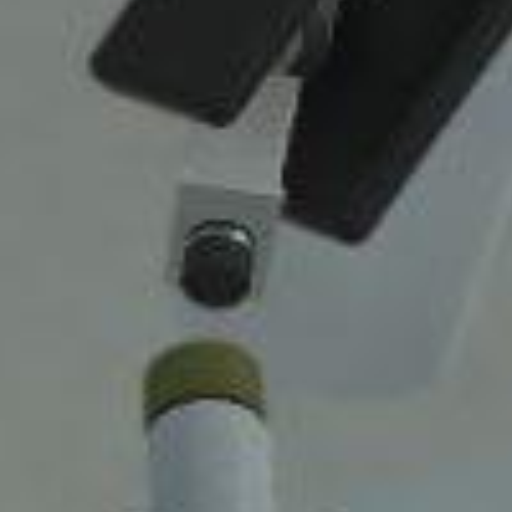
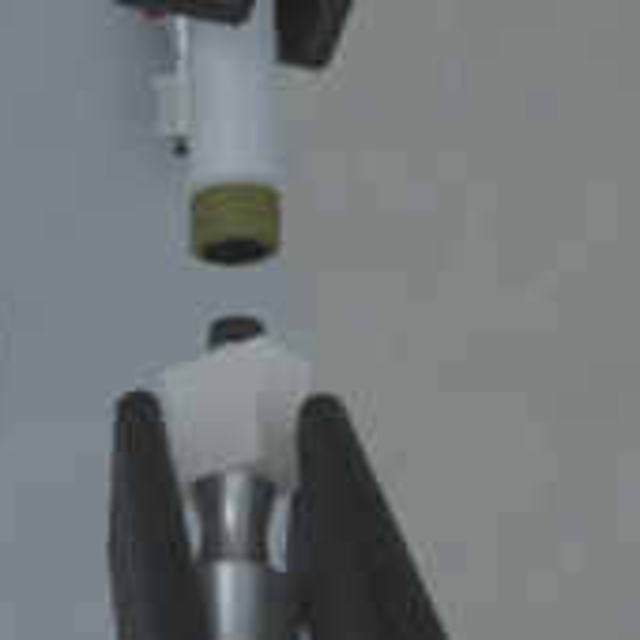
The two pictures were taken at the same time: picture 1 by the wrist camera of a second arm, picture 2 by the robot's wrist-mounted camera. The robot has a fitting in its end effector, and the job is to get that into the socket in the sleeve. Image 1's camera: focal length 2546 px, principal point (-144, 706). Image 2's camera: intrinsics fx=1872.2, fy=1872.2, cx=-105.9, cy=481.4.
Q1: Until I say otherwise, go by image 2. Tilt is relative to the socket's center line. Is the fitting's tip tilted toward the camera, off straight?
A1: No.
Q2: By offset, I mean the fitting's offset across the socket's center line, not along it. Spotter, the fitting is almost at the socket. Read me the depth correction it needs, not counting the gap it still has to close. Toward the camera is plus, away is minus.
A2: -1.6 mm
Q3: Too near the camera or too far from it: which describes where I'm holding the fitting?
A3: Too near the camera.
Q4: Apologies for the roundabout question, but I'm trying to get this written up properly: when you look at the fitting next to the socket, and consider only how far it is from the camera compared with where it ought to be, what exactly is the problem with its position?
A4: It's too close to the camera
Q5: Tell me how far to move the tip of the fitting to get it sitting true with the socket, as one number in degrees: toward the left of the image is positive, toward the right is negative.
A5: 2°
